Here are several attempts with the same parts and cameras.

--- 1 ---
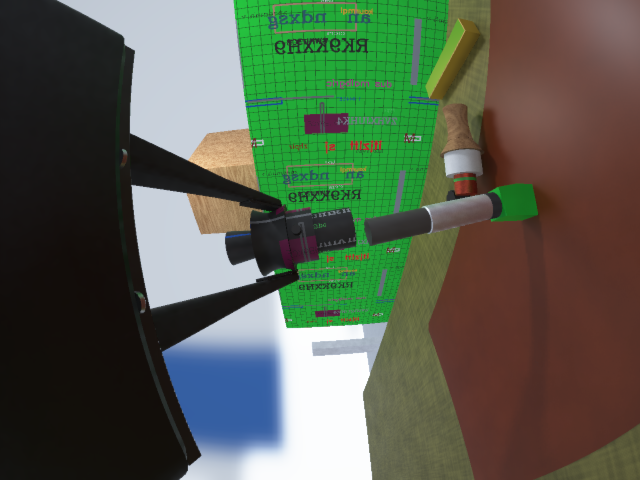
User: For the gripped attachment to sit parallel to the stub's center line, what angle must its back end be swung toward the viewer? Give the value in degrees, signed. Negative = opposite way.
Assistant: 2
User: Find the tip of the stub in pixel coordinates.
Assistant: [368, 232]

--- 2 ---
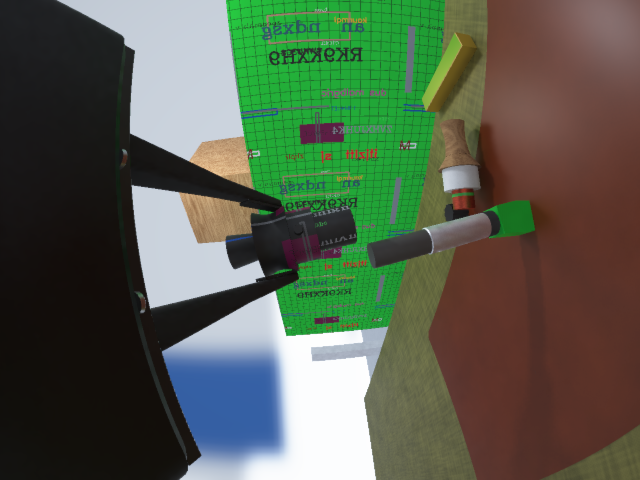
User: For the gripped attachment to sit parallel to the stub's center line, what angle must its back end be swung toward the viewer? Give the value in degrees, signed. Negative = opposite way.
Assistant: 0
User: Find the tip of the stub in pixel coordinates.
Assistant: [371, 256]

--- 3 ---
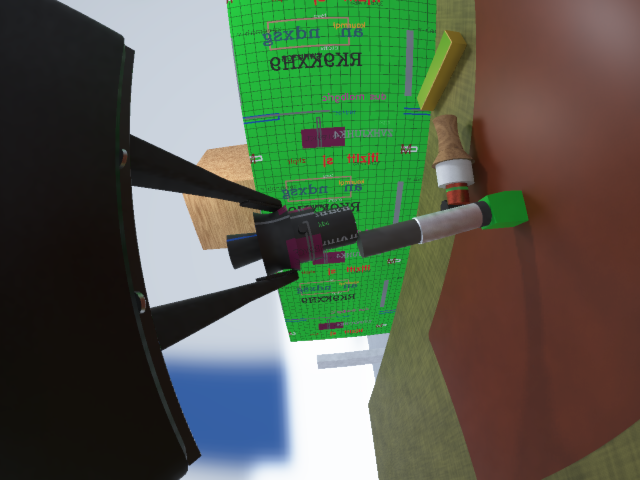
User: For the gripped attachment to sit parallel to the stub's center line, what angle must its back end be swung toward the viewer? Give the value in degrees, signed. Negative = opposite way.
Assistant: -7
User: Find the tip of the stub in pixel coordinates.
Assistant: [359, 245]

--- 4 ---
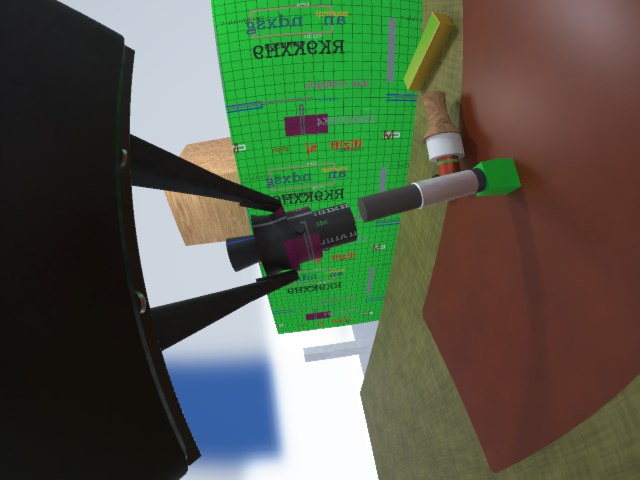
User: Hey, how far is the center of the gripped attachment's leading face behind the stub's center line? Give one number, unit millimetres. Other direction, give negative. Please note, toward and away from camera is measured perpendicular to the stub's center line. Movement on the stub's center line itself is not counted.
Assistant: 0
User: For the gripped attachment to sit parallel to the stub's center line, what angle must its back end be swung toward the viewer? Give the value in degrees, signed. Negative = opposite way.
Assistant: 0
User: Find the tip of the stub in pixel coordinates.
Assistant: [362, 210]

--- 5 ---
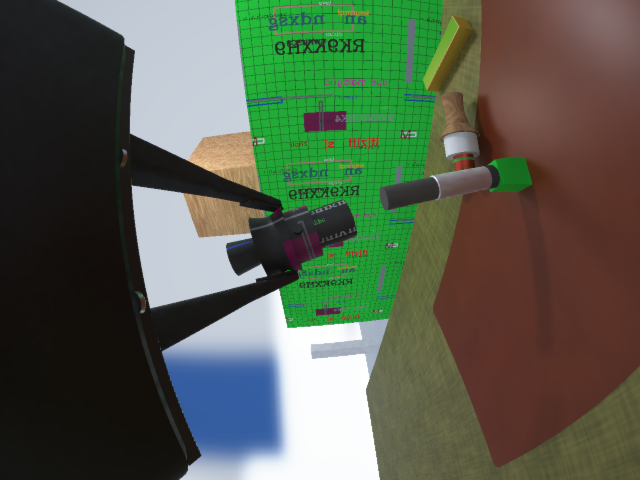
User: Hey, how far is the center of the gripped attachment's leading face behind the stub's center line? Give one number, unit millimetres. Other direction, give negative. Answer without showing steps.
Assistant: -10
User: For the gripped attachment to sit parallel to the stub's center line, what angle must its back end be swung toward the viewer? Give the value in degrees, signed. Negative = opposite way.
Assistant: 0
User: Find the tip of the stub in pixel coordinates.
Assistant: [383, 198]

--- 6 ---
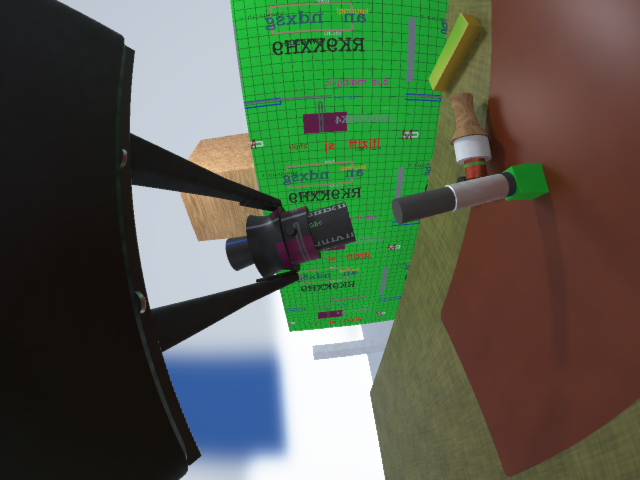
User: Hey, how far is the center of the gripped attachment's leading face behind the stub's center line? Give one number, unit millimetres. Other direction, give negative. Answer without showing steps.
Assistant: -1
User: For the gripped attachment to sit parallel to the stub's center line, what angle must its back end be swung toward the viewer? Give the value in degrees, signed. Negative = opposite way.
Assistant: 9
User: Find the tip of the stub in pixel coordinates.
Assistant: [397, 211]

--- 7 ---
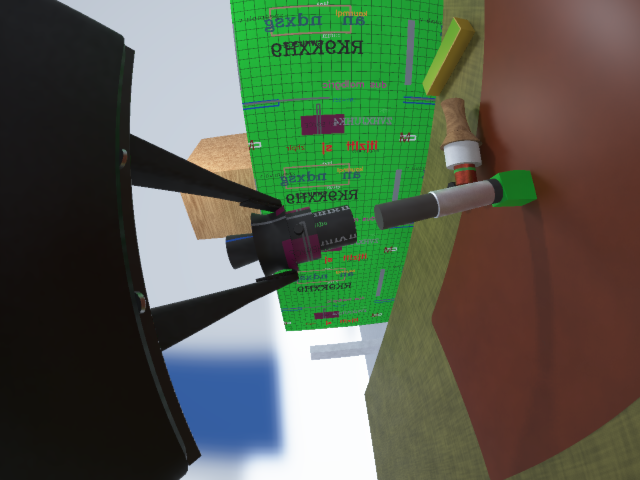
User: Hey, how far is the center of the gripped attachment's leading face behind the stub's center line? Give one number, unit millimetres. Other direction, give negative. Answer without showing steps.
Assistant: 0
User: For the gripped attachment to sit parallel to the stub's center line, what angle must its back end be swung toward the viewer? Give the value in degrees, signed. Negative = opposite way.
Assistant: 0
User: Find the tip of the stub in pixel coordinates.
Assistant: [378, 217]

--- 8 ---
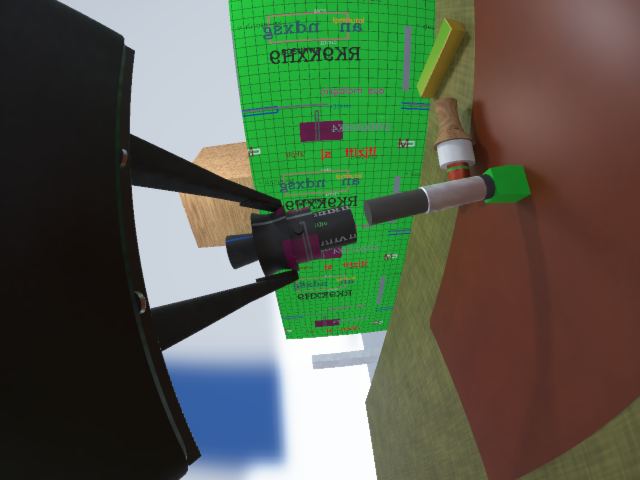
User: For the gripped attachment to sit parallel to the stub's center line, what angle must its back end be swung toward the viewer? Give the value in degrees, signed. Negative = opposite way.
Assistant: 0
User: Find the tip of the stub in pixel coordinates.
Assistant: [367, 212]
